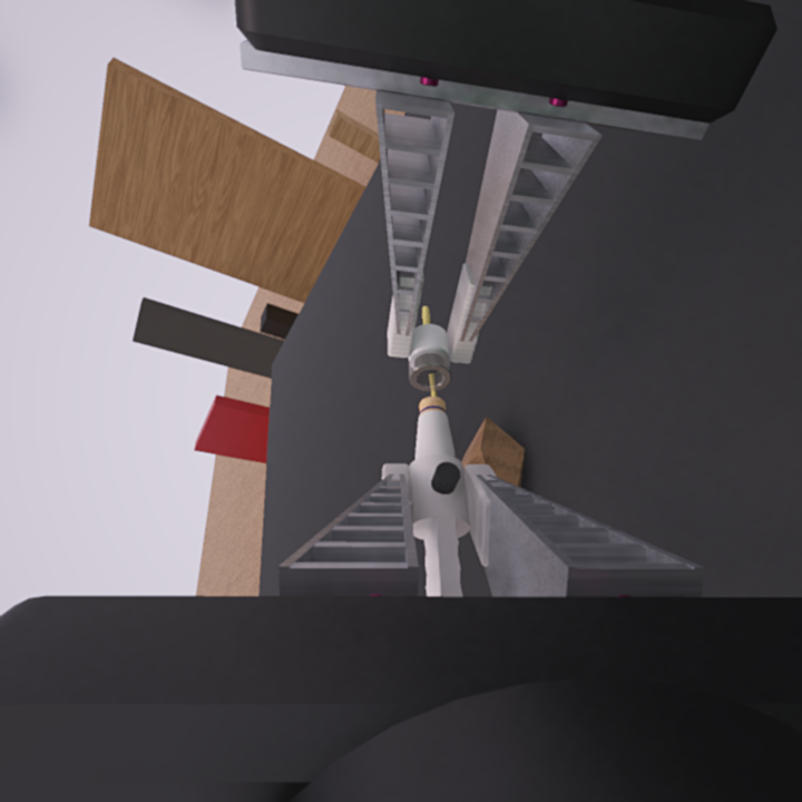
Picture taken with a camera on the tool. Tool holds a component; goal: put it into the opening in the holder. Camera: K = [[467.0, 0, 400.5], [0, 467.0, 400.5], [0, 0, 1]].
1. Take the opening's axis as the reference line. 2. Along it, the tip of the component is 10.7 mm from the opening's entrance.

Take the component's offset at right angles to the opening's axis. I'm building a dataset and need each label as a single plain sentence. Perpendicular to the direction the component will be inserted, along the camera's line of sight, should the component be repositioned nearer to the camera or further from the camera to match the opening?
It should be repositioned nearer to the camera.

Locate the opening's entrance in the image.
[430, 378]

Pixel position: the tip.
[432, 404]

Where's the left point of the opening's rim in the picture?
[417, 379]

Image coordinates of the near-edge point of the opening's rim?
[429, 369]

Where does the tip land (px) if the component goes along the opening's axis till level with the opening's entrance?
[431, 382]

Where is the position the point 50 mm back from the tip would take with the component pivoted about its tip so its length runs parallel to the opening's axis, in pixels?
[439, 531]
